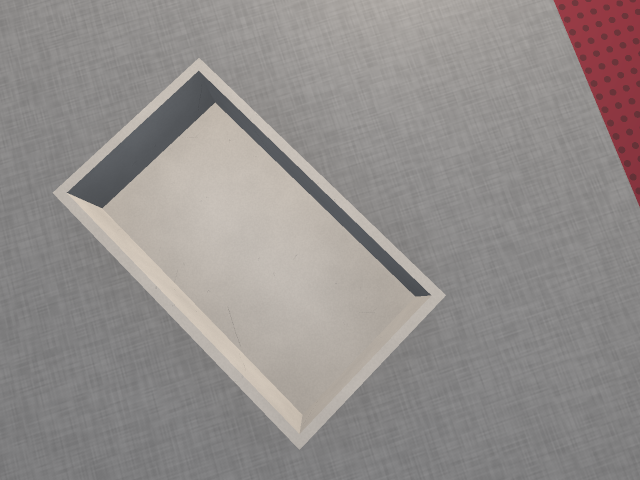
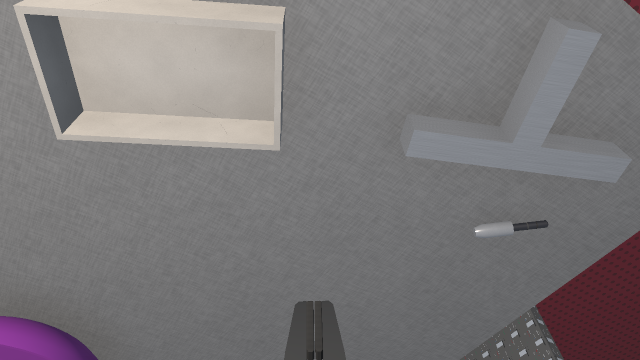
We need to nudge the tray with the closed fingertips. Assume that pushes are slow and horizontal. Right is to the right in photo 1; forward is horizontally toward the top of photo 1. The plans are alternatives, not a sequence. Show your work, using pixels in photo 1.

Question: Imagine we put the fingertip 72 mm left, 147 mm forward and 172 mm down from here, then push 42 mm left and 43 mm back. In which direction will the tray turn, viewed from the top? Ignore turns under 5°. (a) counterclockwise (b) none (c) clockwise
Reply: Center of mass: [254, 249]
Path: [253, 22] to [152, 116]
Looking along the push, its line passes 69 mm right of the center of mass.
Pushing on the right turns it counterclockwise.
Answer: a

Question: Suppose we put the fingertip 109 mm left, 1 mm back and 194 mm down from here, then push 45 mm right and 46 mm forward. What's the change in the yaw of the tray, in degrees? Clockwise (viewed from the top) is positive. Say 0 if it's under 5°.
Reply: Center of mass: [254, 249]
Path: [170, 365] to [273, 262]
Looking along the push, its line passes 9 mm right of the center of mass.
Pushing on the right turns it counterclockwise.
Answer: -9

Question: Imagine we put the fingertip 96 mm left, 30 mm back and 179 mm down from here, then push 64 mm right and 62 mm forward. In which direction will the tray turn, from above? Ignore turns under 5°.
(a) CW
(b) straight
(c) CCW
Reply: Center of mass: [254, 249]
Path: [187, 444] to [345, 289]
Looking along the push, its line passes 40 mm right of the center of mass.
Pushing on the right turns it counterclockwise.
Answer: c

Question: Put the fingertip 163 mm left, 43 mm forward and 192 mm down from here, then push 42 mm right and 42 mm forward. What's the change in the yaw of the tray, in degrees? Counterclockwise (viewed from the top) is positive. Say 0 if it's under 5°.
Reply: Center of mass: [254, 249]
Path: [51, 264] to [149, 172]
Looking along the push, its line passes 61 mm left of the center of mass.
Pushing on the left turns it clockwise.
Answer: -18
